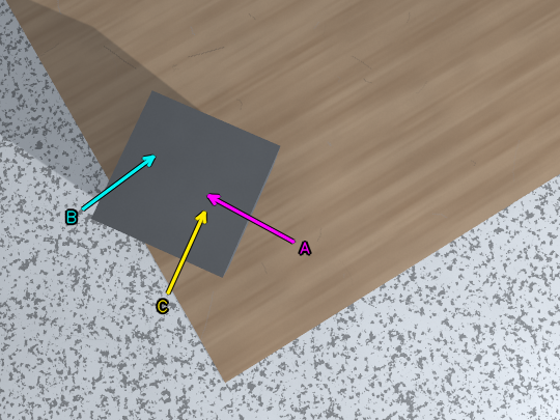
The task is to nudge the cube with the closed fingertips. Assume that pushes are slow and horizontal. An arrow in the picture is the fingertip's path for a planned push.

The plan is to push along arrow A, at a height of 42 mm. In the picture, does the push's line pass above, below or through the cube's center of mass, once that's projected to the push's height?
Through it

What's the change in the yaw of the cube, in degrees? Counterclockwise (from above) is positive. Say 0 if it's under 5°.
0
